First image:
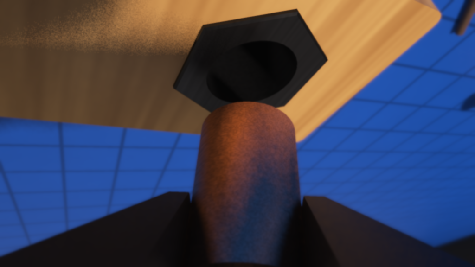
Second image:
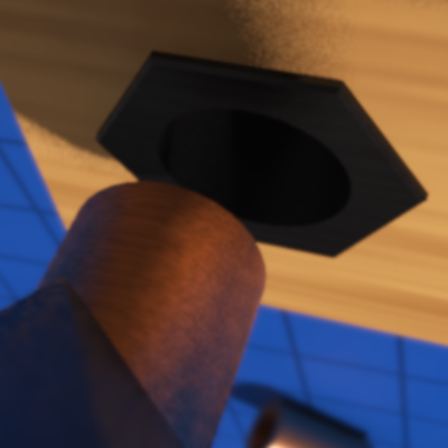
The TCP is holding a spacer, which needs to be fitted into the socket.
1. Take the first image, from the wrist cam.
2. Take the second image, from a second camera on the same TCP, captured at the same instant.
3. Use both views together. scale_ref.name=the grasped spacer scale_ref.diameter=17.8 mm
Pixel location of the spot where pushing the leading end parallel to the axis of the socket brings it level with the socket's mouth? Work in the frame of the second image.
[204, 155]
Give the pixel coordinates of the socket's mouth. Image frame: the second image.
[252, 171]
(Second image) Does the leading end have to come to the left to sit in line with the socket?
no
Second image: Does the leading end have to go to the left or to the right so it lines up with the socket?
right
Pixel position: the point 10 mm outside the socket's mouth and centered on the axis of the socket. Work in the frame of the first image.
[263, 116]
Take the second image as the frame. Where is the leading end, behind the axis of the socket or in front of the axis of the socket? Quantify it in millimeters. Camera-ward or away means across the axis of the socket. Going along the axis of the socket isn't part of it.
0.0 mm
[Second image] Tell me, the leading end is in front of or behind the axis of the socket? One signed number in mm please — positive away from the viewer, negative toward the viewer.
0.0
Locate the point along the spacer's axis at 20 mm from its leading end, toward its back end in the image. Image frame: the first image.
[244, 236]
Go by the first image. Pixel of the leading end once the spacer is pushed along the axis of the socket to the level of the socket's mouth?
[236, 88]
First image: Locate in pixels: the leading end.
[248, 134]
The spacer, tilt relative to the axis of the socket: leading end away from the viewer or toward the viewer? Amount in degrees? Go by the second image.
away, 16.2°
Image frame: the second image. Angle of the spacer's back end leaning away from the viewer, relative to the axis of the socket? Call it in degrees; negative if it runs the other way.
-16.2
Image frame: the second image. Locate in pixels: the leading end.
[167, 259]
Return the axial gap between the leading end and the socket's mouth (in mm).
11.3 mm
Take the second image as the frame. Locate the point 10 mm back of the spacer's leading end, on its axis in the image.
[131, 344]
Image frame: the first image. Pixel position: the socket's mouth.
[252, 75]
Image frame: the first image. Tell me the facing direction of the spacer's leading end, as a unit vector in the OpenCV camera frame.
[0.04, -0.77, 0.64]
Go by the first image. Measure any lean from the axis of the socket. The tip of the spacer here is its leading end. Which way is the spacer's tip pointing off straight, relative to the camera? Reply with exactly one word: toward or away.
away
